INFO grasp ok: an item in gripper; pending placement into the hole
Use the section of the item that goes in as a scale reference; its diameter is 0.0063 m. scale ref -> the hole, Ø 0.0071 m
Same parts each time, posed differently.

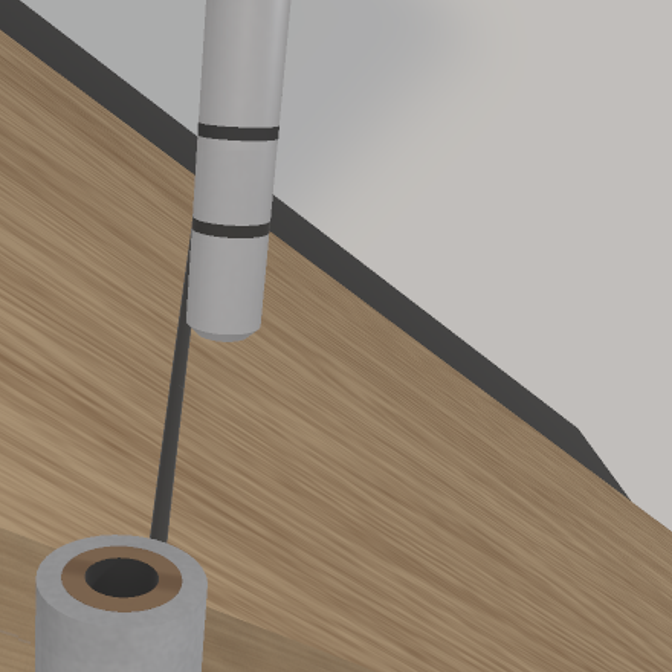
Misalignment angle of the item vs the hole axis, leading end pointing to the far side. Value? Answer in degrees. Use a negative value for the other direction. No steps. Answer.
3

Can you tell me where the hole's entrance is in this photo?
(121, 577)

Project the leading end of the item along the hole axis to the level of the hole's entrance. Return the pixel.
(204, 585)

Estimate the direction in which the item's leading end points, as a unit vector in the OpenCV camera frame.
[-0.03, 0.94, 0.34]

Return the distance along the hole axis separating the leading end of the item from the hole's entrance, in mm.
25 mm

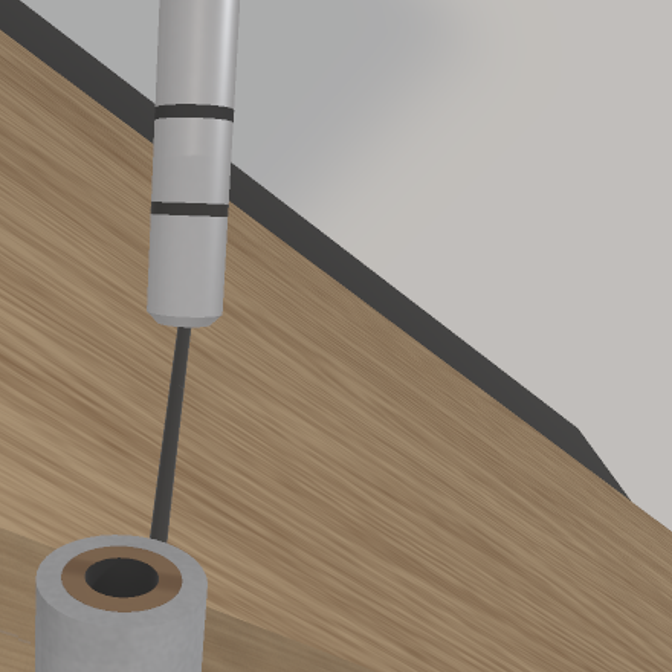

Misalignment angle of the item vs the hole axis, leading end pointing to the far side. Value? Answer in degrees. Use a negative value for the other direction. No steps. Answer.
-7

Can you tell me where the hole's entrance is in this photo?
(121, 577)

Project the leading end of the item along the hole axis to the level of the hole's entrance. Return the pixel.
(168, 591)

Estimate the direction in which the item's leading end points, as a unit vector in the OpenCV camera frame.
[-0.04, 0.98, 0.17]

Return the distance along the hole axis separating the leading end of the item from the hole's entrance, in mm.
26 mm

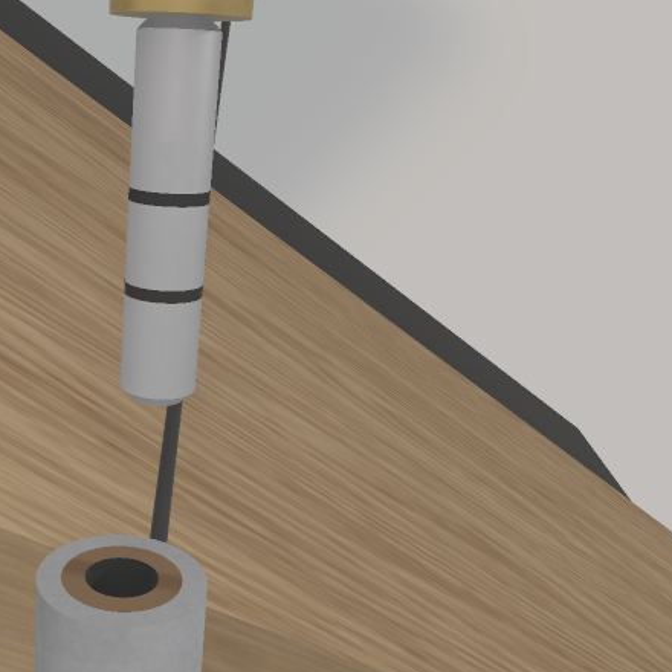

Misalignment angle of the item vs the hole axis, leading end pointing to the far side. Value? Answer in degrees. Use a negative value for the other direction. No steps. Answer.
1

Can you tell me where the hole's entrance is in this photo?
(121, 577)

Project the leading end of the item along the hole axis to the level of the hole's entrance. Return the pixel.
(146, 599)

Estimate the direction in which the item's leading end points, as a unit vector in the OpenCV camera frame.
[-0.04, 0.95, 0.32]

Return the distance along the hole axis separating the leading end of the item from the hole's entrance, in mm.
20 mm

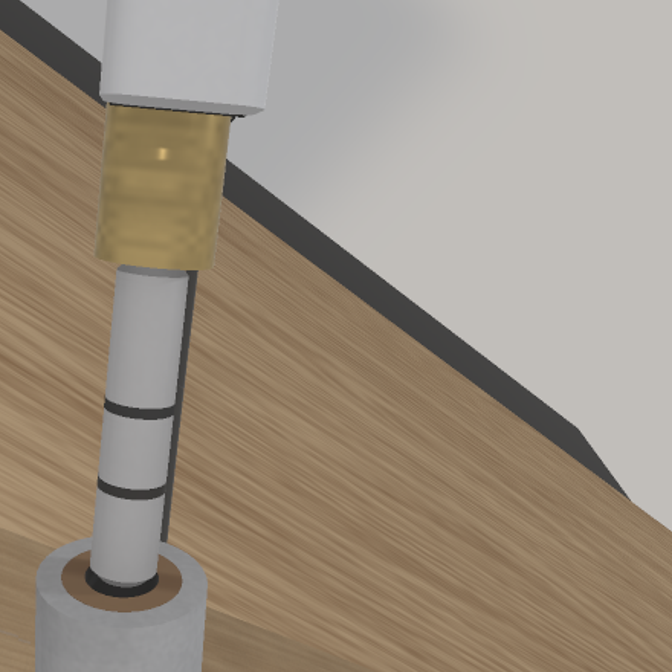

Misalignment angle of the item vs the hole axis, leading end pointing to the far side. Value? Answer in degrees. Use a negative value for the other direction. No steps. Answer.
-5

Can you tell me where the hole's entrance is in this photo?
(121, 577)

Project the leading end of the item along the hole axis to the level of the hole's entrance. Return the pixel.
(122, 579)

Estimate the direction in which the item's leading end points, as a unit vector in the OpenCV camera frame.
[-0.09, 0.97, 0.22]

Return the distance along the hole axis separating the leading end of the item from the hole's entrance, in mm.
0 mm

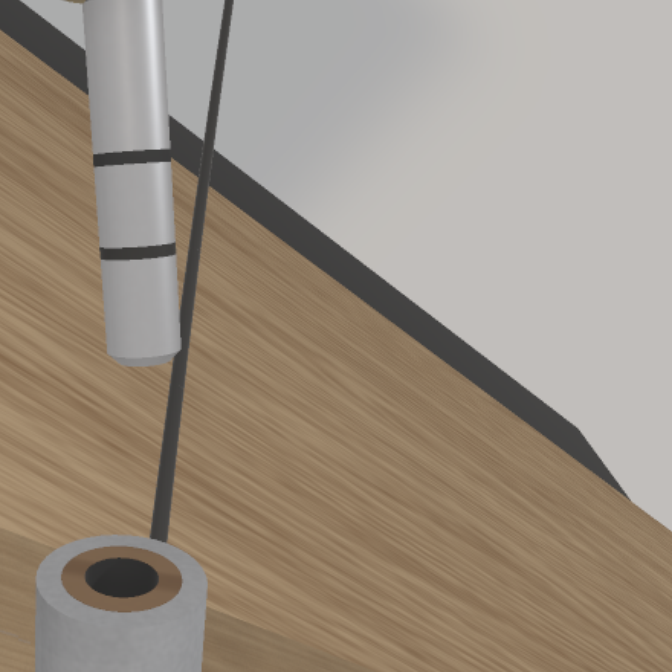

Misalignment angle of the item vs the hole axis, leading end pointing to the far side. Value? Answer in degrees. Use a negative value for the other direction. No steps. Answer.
-6

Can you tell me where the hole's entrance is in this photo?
(121, 577)

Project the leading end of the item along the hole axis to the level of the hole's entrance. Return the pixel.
(134, 588)

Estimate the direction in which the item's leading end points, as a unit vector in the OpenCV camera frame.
[0.07, 0.98, 0.20]

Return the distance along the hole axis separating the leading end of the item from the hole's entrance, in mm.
22 mm

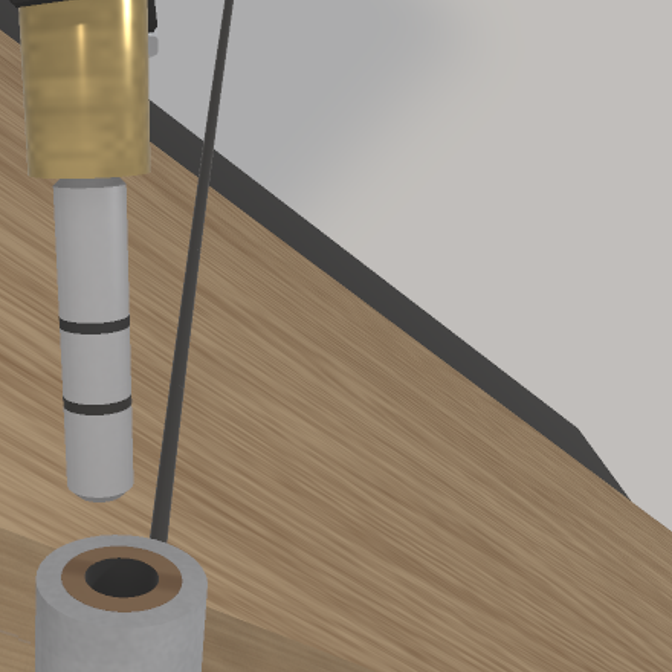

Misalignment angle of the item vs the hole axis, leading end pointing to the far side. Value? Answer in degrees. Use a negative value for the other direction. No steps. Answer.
-1

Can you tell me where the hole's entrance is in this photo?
(121, 577)

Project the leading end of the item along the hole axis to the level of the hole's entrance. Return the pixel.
(98, 561)

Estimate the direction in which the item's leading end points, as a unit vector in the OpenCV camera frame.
[0.03, 0.96, 0.28]

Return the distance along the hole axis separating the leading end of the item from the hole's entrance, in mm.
8 mm

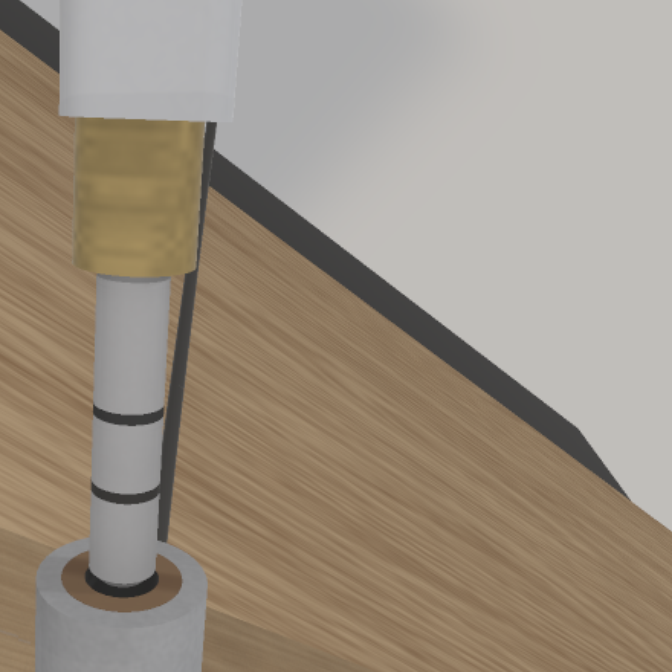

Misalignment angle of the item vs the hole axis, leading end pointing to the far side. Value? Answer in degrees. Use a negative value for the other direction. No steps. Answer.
0

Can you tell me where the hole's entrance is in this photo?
(121, 577)

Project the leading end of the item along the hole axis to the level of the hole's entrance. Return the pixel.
(121, 577)

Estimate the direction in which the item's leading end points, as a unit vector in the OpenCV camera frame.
[-0.03, 0.96, 0.29]

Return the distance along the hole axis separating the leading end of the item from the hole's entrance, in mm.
0 mm

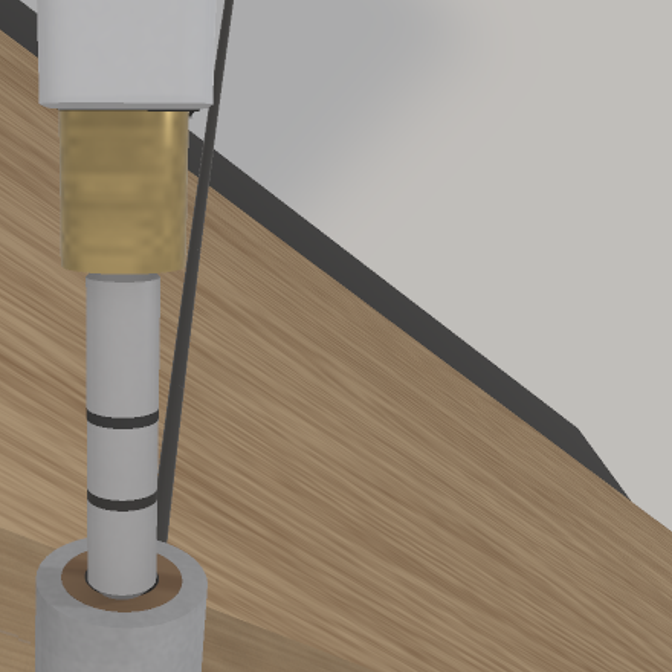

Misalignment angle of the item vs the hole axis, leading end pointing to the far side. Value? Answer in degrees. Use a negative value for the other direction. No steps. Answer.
-4

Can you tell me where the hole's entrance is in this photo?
(121, 577)

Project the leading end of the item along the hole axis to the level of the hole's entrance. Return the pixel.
(121, 590)

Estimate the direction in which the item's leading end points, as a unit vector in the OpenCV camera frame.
[0.00, 0.97, 0.23]

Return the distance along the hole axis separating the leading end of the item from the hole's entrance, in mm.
0 mm
